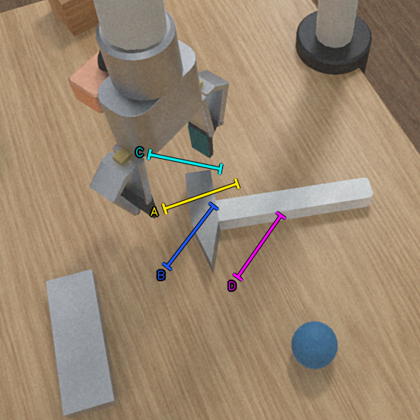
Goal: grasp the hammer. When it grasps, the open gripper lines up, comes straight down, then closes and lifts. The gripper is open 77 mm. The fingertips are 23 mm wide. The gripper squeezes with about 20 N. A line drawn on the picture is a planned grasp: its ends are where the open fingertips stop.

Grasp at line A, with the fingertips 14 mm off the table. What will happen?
It's held firmly, and lifts cleanly.
